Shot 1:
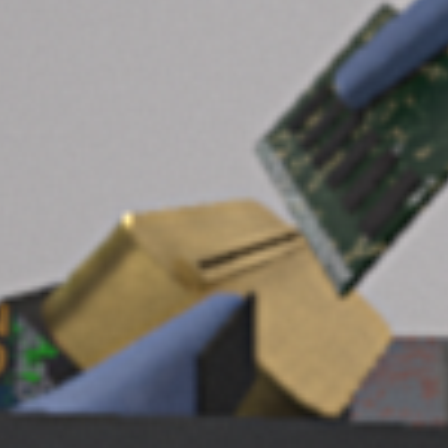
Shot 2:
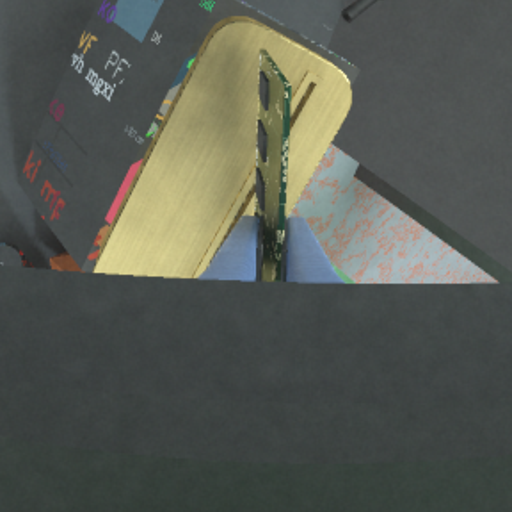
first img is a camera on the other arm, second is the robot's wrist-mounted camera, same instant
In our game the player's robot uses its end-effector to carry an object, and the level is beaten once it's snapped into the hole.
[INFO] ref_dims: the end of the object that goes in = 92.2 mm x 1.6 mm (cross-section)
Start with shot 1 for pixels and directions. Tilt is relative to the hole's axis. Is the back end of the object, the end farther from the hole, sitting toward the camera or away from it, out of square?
Away from it

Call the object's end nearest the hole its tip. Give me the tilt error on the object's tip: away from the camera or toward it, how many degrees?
Toward the camera, 2°

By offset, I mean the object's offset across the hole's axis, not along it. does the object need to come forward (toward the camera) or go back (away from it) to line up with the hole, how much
back, 7.7 mm

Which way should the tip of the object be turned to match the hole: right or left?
Left

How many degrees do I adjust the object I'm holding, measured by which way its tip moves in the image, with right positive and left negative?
-2°

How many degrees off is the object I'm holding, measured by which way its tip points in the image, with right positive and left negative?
2°
